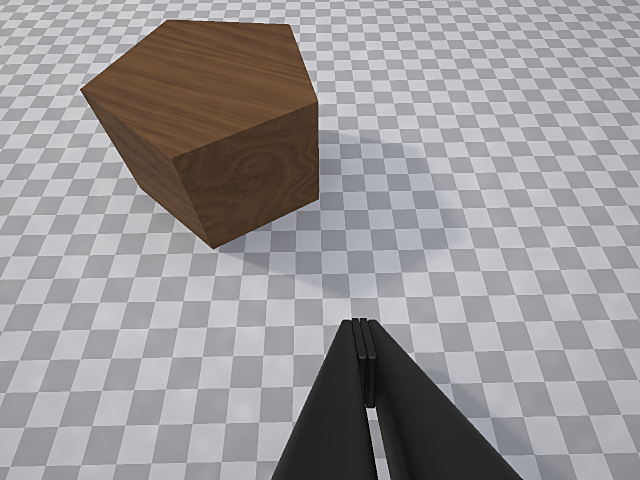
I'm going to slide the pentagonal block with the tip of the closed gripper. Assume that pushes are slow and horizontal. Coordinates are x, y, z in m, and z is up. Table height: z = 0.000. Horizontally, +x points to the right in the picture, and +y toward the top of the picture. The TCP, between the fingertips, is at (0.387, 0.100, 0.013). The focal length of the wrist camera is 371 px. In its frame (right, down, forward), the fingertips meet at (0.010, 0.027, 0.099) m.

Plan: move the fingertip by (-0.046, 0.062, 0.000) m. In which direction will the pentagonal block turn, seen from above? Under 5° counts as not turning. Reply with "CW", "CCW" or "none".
CW

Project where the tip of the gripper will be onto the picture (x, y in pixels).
(218, 169)

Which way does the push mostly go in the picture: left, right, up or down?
up

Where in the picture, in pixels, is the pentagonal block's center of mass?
(222, 129)

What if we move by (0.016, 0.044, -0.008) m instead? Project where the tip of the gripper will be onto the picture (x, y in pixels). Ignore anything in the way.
(395, 222)
